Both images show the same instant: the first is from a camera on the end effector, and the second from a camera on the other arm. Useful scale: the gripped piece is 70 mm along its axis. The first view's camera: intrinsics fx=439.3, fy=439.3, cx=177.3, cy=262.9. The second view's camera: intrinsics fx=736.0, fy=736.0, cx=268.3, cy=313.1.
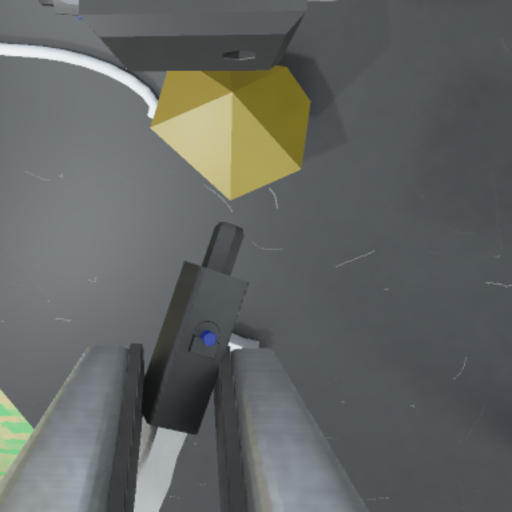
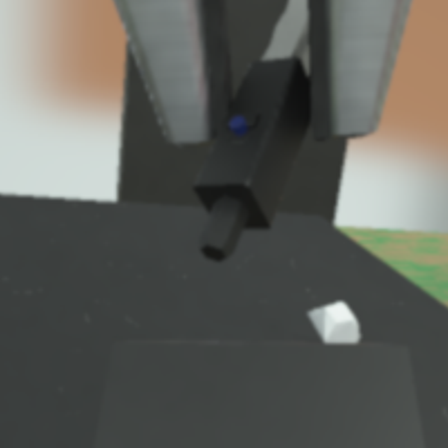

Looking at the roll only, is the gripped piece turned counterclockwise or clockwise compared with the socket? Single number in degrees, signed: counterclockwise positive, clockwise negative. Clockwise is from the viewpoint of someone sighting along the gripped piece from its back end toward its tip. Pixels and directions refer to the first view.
-21.1
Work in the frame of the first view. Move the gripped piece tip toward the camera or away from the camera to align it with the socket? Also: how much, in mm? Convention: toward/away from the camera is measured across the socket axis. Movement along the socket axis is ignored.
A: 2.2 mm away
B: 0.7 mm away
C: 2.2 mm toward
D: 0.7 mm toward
C
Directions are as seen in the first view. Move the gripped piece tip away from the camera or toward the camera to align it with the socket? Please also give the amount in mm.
toward, 2.2 mm
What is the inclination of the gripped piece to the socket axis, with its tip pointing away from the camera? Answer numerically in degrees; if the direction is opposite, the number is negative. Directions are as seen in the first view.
13.1
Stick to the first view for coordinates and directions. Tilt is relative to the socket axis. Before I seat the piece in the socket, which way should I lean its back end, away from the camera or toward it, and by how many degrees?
Away from the camera, by 13.1 degrees.
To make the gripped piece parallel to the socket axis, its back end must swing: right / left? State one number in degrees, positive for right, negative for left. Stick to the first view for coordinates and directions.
16.5
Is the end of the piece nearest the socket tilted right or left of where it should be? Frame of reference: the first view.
right
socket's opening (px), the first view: (239, 55)
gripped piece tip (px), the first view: (231, 225)
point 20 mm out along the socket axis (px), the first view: (234, 196)
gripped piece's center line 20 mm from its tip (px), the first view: (190, 344)
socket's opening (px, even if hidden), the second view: (199, 398)
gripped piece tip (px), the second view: (213, 253)
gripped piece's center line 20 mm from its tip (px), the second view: (259, 142)
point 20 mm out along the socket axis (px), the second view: (209, 265)
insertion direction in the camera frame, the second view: [0.00, 0.74, -0.67]
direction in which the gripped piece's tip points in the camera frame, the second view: [-0.29, 0.83, -0.48]
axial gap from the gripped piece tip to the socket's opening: 24.5 mm
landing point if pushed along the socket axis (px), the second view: (201, 411)
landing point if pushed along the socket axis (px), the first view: (237, 59)
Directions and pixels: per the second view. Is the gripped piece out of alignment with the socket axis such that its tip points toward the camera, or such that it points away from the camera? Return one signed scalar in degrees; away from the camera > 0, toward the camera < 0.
14.1
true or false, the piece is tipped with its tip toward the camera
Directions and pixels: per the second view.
false
